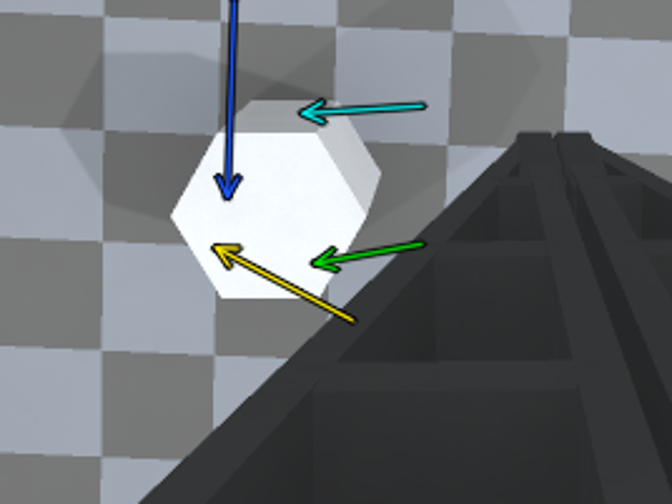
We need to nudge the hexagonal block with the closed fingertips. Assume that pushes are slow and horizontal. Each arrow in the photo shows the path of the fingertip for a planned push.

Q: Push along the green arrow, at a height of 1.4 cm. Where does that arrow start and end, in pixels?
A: From (422, 243) to (315, 263)

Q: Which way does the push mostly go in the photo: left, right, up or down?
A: left

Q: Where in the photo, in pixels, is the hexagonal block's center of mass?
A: (282, 193)

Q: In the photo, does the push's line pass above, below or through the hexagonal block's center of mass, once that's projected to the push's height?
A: Below it

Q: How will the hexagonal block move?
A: It slides, and turns clockwise by about 30° (seen from above).
